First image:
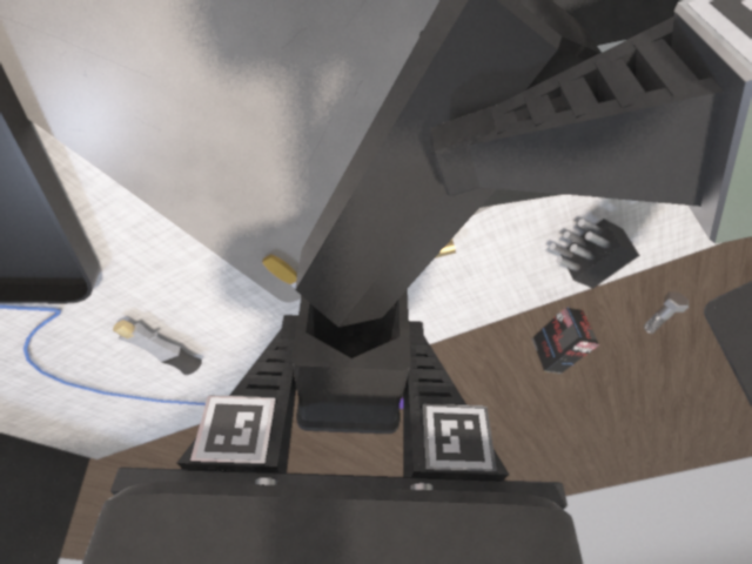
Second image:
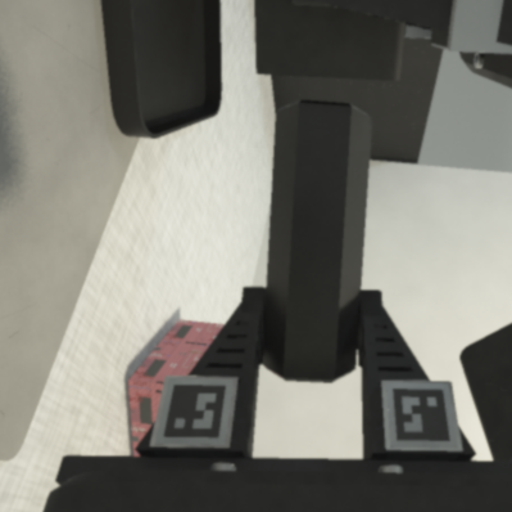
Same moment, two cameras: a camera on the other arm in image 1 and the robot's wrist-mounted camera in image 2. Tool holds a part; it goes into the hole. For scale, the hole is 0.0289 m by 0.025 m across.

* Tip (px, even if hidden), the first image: [339, 286]
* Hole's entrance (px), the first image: [354, 312]
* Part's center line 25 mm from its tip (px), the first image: [385, 220]
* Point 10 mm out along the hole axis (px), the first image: [355, 290]
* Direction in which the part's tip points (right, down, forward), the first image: [-0.46, 0.58, 0.68]
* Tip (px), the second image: [324, 111]
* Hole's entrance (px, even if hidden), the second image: [327, 70]
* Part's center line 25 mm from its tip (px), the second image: [319, 201]
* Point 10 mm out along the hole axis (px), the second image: [326, 110]
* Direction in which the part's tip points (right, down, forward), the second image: [0.06, -1.00, -0.06]
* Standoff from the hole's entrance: 11 mm
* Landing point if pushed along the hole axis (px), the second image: [325, 69]
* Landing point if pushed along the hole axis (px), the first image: [339, 310]

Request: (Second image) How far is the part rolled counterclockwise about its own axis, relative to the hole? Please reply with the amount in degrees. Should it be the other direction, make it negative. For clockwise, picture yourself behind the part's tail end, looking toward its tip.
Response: 0

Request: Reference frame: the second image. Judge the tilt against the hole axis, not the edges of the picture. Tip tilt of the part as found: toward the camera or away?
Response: As found, the tip is tilted 23° away from the camera.

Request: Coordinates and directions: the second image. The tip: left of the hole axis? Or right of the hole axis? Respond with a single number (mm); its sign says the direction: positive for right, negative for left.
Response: 0

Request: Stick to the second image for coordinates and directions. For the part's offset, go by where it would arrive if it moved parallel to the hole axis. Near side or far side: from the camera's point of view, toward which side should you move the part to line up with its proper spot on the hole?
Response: Near side

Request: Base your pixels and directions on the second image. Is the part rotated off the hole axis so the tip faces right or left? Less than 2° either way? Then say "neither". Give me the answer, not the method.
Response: neither

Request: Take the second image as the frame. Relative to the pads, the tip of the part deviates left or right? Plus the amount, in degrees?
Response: 2° right
